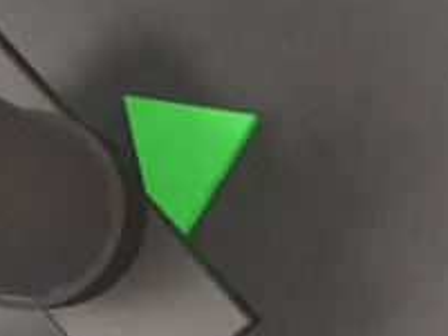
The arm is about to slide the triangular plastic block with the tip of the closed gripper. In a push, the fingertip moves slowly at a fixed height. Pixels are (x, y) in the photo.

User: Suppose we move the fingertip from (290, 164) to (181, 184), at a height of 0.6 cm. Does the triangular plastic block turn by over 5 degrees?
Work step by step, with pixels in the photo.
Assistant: In the photo, it goes mostly left.
The center of mass is at (183, 159).
The push's line passes below the center of mass.
Pushing left, below the center of mass, turns it clockwise.
Answer: Yes.
